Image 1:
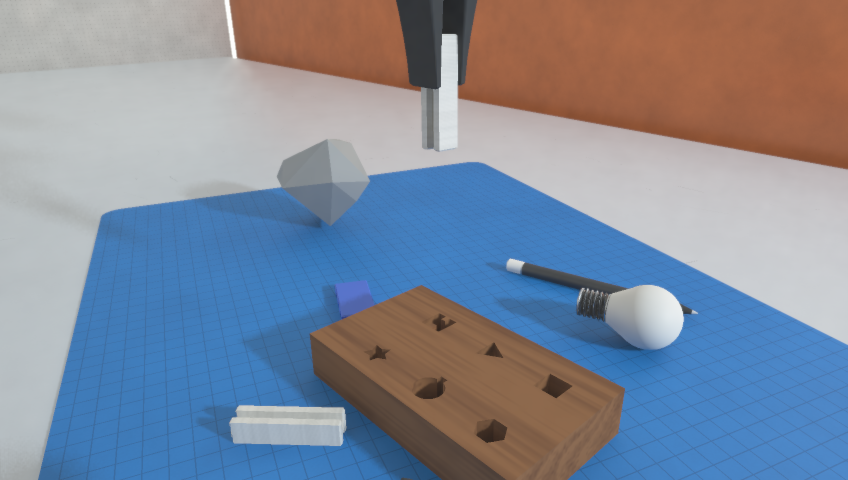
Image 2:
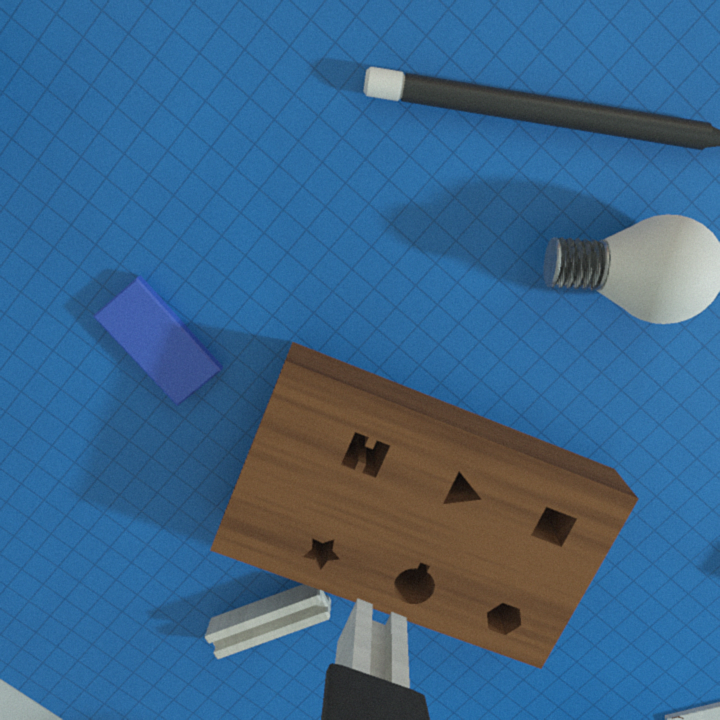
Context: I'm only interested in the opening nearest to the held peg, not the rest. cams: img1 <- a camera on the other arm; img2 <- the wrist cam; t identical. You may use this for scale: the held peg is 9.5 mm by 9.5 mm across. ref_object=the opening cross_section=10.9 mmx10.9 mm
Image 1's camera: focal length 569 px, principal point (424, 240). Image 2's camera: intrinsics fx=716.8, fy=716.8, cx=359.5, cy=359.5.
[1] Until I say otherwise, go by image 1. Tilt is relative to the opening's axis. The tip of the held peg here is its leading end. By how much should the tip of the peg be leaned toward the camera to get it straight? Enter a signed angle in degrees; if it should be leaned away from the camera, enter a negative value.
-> -4.2°

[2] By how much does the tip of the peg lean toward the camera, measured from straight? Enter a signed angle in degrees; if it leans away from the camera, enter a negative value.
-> 4.2°

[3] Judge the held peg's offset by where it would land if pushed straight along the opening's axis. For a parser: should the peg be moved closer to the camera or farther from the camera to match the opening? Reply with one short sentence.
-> It should be moved farther from the camera.
